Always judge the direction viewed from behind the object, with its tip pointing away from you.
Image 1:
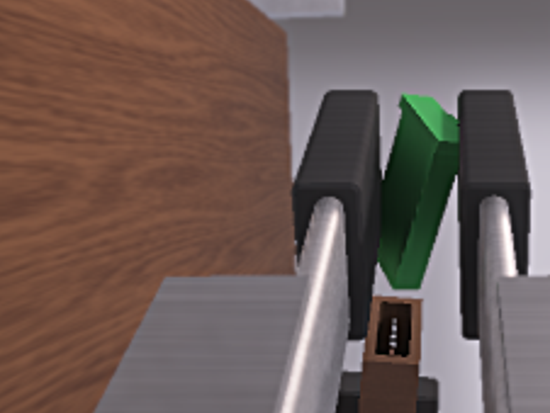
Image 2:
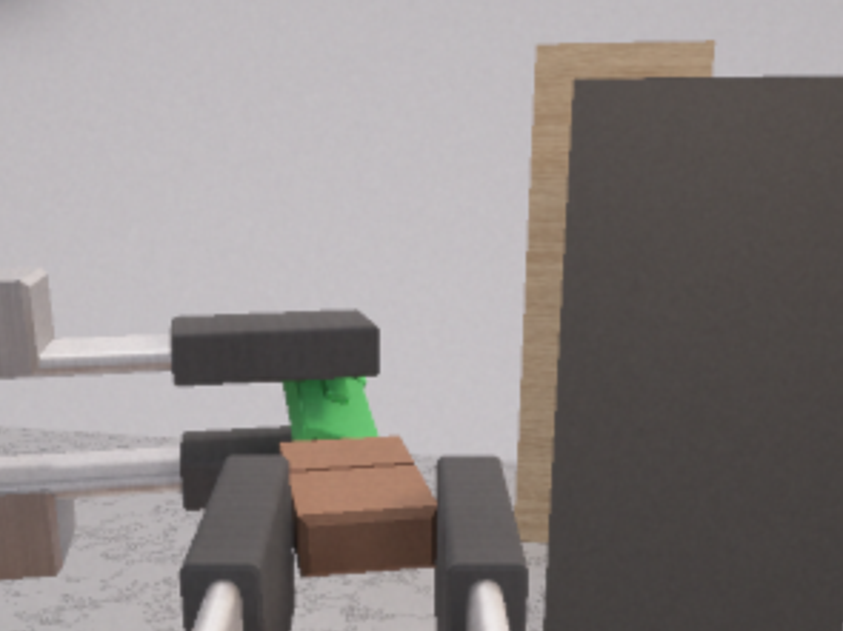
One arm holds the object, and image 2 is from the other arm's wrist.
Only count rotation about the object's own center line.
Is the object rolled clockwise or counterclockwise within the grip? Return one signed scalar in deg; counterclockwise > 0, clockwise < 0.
23
